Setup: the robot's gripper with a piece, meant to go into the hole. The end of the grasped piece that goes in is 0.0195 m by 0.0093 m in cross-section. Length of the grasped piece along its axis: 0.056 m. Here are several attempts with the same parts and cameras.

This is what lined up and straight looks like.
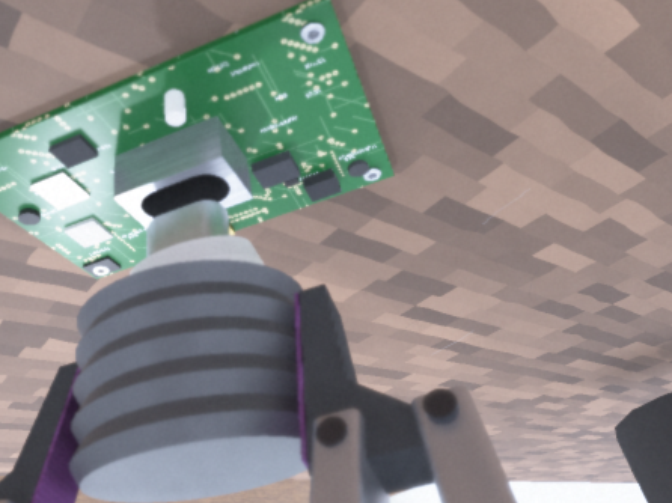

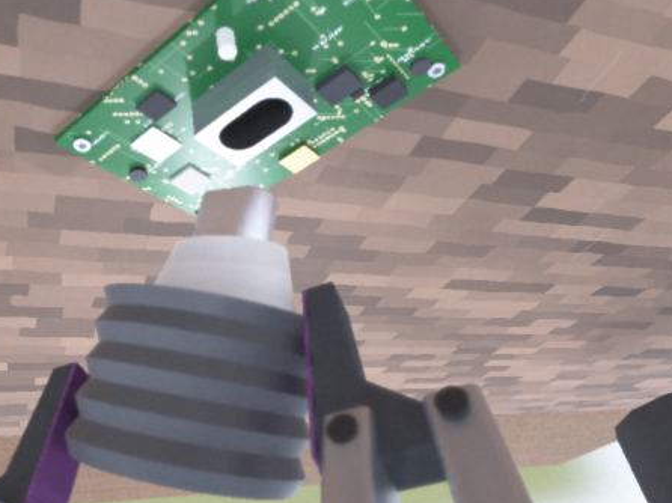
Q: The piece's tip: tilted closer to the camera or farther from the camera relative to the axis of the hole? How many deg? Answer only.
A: Closer, 17°
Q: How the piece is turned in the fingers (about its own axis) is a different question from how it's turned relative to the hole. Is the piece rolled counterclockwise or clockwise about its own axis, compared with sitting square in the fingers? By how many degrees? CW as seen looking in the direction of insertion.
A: Counterclockwise, 20°
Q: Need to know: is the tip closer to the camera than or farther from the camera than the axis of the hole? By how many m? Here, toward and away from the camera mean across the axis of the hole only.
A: Closer, 0.0115 m
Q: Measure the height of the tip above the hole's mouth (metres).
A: 0.0309 m

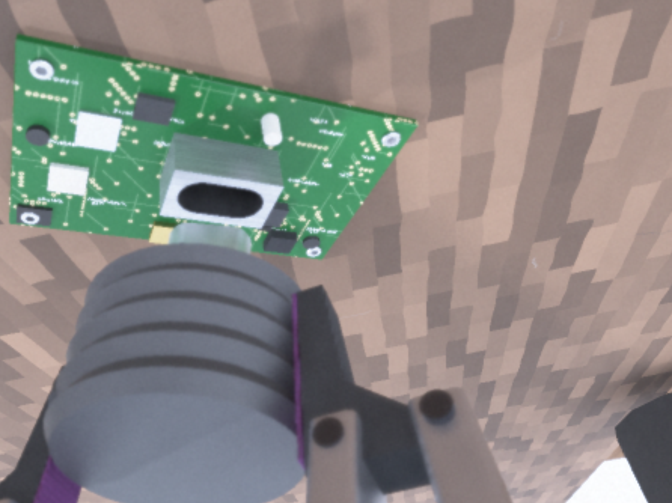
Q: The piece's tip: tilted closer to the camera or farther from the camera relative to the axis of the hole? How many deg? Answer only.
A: Farther, 11°
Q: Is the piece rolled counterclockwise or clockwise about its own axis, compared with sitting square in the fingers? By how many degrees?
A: Clockwise, 29°
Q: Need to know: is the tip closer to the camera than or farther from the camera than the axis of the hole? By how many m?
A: Closer, 0.0007 m
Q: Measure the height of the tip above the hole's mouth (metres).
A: 0.0119 m

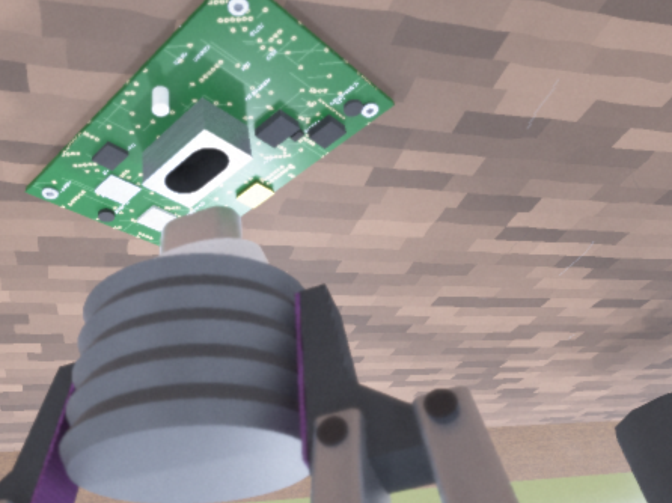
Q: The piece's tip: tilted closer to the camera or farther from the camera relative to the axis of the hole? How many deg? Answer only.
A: Farther, 3°
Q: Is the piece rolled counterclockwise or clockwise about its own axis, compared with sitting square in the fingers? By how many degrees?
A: 0°
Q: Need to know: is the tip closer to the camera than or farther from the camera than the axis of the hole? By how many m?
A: Closer, 0.0146 m
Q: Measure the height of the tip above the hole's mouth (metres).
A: 0.0292 m

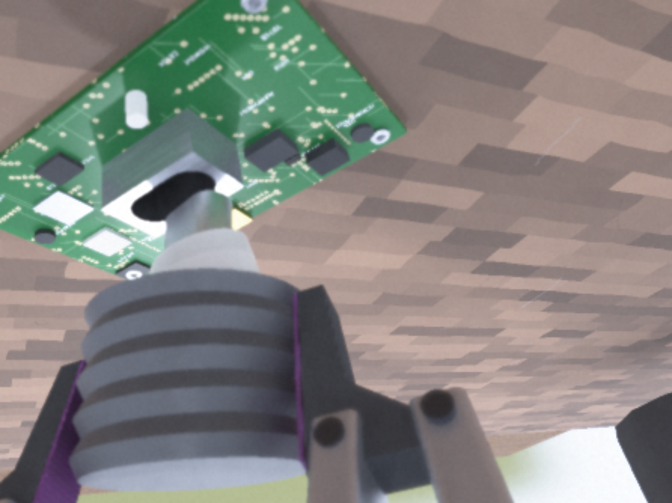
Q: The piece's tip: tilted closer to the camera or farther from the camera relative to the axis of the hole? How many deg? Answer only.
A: Closer, 4°
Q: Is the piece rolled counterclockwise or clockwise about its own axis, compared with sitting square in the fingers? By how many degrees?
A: Counterclockwise, 29°
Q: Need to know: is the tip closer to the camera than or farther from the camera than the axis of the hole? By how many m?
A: Farther, 0.0005 m
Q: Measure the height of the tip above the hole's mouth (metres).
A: 0.0038 m

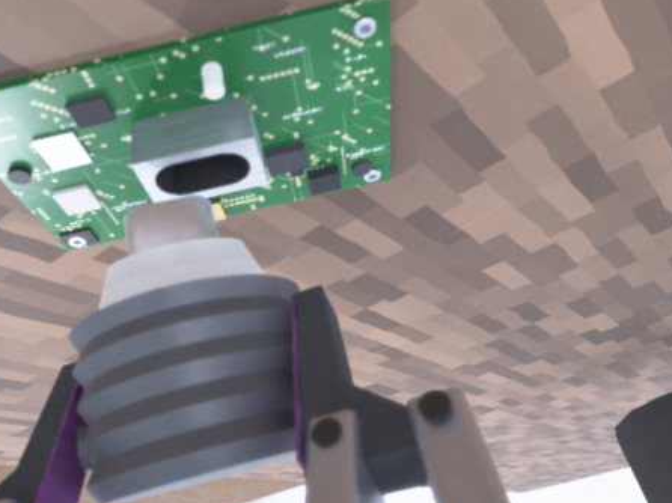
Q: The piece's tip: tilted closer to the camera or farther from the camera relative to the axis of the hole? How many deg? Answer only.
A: Closer, 9°
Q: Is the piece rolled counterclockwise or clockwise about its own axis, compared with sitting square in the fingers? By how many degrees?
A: Clockwise, 23°
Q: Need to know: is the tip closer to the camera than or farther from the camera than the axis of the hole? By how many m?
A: Farther, 0.0009 m
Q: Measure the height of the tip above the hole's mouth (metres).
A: 0.0082 m

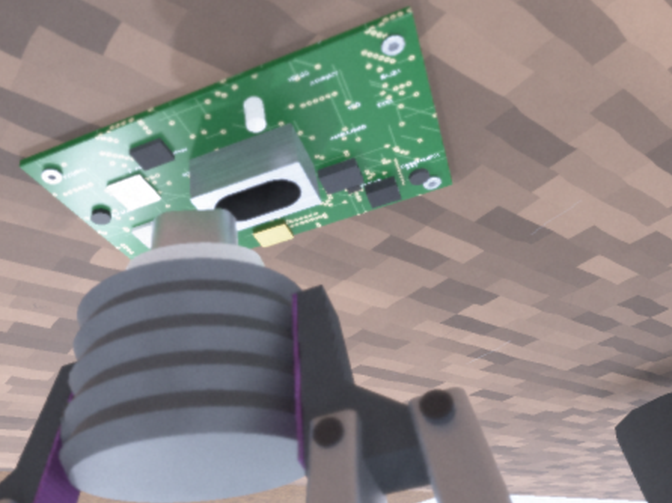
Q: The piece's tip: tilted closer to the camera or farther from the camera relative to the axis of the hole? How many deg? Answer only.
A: Farther, 2°
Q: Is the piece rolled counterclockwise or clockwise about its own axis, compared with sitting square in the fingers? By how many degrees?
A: Clockwise, 23°
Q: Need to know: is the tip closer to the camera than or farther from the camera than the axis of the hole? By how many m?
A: Closer, 0.0028 m
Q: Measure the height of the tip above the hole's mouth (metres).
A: 0.0065 m

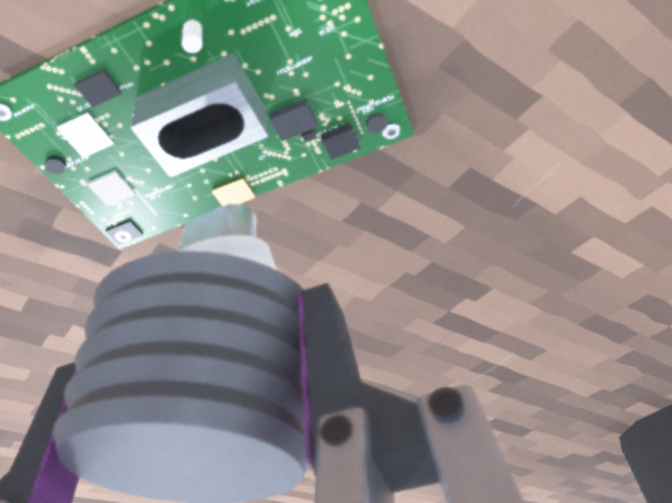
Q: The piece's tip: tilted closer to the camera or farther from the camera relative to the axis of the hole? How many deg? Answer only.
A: Closer, 5°
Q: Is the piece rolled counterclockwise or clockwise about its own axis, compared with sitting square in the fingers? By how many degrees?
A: Counterclockwise, 14°
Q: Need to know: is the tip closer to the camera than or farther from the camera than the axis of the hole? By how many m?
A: Farther, 0.0117 m
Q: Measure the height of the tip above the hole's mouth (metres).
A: 0.0191 m
